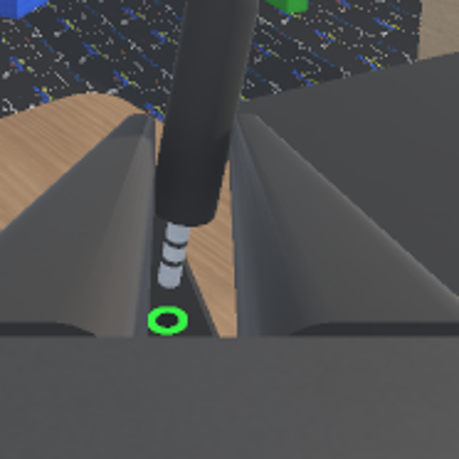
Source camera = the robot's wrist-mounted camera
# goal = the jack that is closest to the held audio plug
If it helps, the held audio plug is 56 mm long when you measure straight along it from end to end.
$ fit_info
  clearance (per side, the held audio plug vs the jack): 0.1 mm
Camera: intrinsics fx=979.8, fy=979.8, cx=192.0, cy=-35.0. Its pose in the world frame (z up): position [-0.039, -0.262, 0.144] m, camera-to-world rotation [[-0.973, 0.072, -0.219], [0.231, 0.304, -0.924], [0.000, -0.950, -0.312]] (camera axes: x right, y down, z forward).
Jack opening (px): [167, 320]
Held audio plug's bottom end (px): [168, 283]
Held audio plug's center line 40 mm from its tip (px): [212, 53]
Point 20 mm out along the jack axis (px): [166, 210]
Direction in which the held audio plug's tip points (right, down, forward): [-0.17, 0.93, 0.31]
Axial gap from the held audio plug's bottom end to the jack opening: 6.0 mm
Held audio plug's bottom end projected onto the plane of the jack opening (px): [168, 314]
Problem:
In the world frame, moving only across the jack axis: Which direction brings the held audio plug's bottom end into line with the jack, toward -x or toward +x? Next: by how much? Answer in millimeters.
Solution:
+x, 0.4 mm
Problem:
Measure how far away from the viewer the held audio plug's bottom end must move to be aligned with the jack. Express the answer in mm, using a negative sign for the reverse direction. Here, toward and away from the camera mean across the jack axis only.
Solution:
-1.3
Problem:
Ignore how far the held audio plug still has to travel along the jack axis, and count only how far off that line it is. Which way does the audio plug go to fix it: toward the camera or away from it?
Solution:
Toward the camera, 1.3 mm.
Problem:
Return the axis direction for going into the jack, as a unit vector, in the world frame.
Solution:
[0.00, 0.00, -1.00]
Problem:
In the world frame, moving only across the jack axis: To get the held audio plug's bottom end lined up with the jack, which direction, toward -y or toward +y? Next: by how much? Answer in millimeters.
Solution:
+y, 1.2 mm
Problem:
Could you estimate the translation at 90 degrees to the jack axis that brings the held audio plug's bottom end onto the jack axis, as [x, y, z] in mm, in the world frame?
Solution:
[0.4, 1.2, 0.0]
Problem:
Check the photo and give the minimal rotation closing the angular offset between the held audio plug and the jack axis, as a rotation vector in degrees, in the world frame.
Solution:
[3, 9, 0]
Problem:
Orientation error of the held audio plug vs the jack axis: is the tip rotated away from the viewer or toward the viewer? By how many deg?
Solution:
Away, 1 degree
